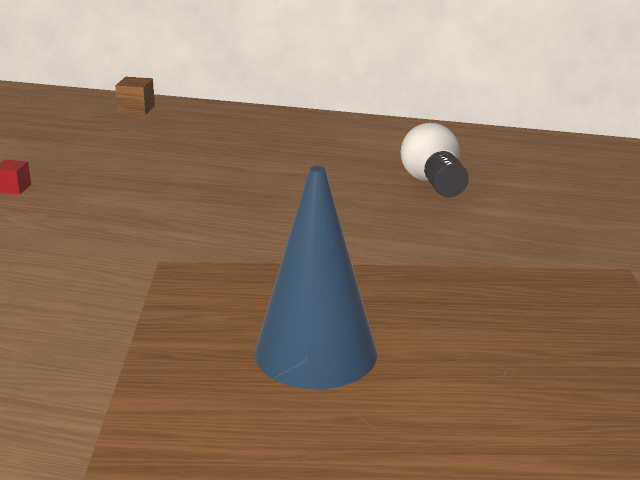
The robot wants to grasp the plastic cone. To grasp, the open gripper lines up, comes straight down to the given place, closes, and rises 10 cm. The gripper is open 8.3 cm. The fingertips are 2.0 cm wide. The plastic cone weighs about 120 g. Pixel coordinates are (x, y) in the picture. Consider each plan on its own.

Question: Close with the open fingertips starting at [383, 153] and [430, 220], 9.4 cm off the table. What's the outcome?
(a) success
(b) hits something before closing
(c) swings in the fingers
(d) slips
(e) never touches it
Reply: e

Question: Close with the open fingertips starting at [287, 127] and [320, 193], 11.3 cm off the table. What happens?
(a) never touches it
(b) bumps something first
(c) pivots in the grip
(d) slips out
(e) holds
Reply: a

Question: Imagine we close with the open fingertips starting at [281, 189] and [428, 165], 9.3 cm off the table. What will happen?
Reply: A finger catches its edge, and pushes it aside.
